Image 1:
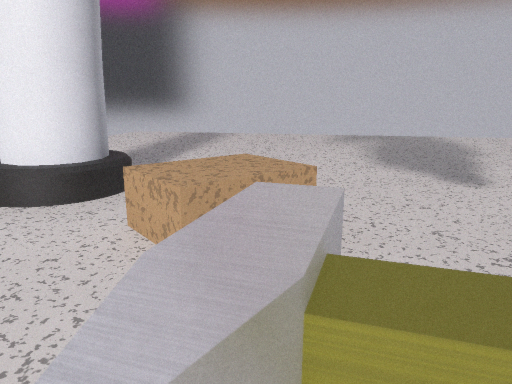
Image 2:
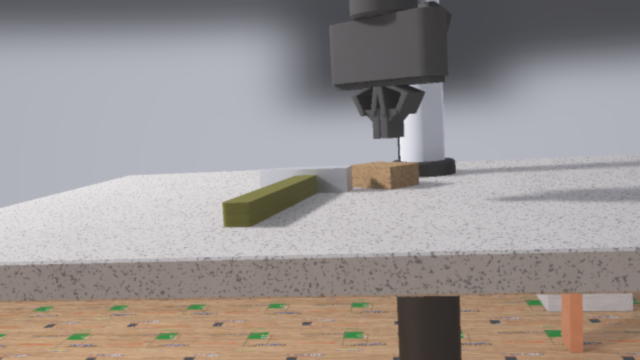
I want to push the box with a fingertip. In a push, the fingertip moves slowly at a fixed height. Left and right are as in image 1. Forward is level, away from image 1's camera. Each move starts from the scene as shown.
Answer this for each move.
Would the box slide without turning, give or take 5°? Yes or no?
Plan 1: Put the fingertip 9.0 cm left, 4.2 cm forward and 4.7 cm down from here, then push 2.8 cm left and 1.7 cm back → Yes
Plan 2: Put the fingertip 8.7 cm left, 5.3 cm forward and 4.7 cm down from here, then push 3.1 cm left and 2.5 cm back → Yes
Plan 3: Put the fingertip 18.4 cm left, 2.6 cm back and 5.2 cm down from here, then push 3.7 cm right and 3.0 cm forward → Yes
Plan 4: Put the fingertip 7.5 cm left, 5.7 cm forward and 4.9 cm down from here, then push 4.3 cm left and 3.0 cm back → Yes
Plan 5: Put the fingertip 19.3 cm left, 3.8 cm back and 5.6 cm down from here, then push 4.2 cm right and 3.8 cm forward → Yes
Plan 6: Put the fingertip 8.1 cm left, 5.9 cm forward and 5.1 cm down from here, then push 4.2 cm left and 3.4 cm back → Yes
